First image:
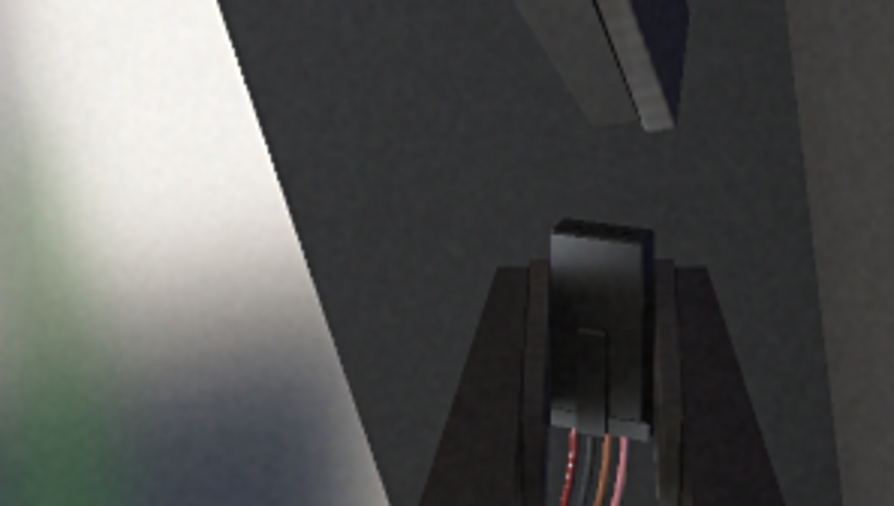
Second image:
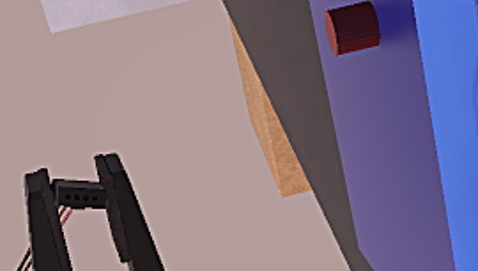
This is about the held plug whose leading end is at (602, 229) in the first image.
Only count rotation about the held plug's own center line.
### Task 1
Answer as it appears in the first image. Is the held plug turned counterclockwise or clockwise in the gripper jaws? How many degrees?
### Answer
18° clockwise
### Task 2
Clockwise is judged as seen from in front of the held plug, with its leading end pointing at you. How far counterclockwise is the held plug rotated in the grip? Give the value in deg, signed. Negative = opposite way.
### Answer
-18
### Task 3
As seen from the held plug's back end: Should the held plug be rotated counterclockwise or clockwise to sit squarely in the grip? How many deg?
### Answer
18° clockwise
